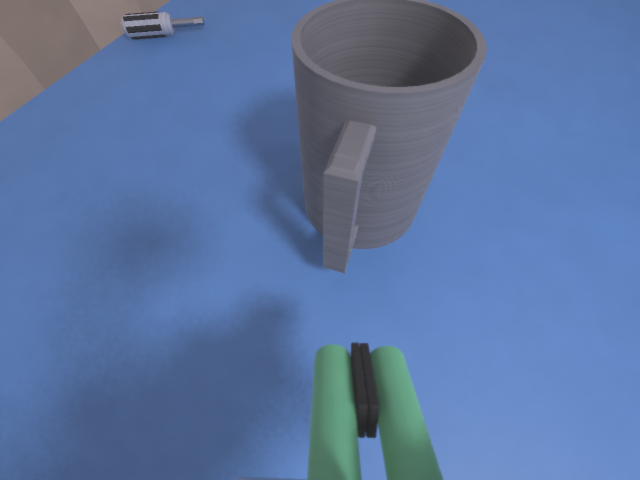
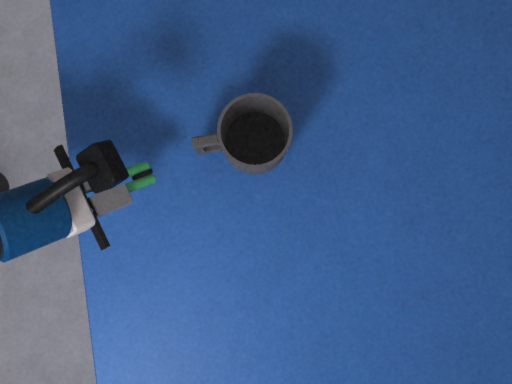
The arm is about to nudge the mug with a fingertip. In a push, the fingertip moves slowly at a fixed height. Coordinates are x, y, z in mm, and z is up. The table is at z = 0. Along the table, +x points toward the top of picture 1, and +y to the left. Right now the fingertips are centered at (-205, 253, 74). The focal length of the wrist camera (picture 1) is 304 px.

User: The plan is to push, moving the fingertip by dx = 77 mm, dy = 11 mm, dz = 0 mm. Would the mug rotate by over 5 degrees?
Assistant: Yes.

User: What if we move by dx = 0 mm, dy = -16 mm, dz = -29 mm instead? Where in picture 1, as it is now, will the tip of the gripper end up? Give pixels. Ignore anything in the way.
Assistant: (393, 371)

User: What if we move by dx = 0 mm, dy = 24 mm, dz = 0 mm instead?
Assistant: (276, 356)

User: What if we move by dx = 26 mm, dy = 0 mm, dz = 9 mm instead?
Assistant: (356, 259)
